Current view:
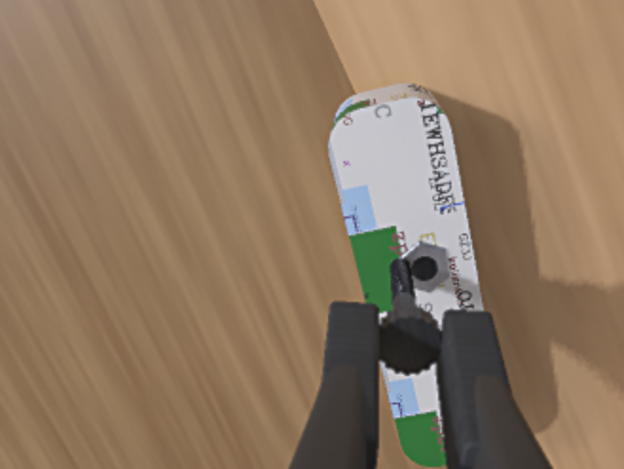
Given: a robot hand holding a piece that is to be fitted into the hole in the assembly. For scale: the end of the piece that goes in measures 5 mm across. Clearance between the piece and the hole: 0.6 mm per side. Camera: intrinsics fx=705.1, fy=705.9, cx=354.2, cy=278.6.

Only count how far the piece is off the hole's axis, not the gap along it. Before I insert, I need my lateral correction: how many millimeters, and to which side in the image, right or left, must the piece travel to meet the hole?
5.5 mm, right

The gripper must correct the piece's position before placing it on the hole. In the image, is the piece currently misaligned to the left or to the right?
To the left

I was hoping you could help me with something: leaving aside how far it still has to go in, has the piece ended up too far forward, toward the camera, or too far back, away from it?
forward
